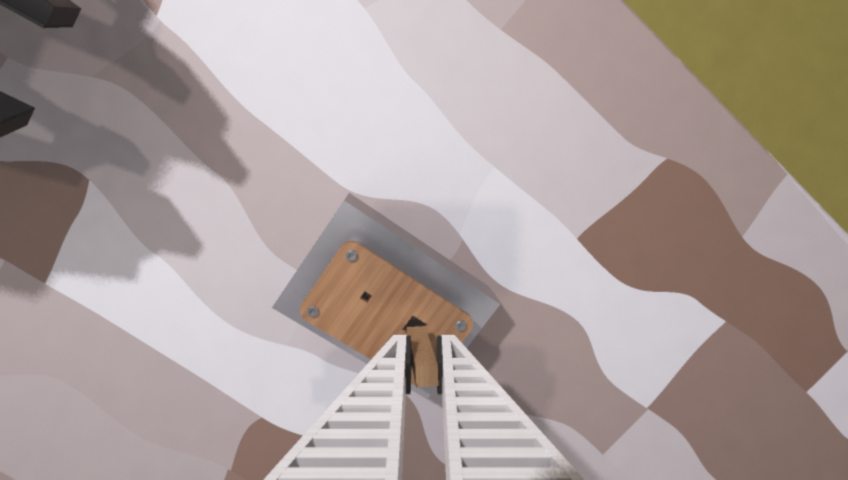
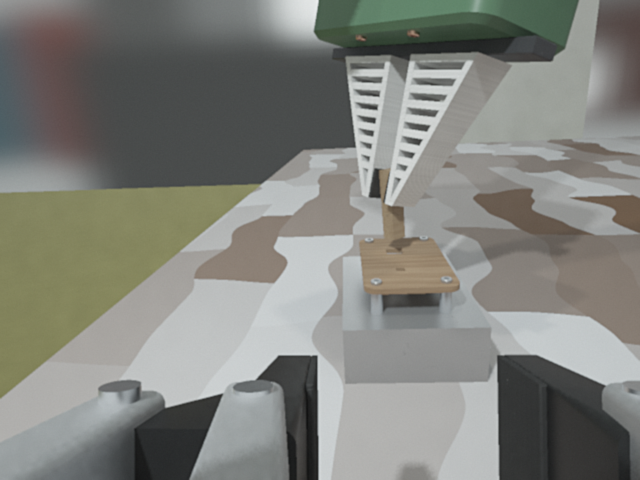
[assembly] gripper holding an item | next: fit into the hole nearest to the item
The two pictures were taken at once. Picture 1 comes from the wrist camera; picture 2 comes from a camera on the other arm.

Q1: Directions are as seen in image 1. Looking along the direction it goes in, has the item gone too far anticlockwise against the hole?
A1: Yes

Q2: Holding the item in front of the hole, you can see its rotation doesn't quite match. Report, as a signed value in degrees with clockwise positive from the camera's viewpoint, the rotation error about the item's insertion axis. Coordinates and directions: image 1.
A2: -36 degrees

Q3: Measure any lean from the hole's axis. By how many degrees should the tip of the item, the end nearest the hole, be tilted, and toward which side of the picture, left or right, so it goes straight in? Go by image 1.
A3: 3° to the right

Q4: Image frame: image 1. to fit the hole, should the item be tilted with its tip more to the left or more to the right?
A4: right

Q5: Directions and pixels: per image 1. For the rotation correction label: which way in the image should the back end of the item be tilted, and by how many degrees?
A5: Left, 3°
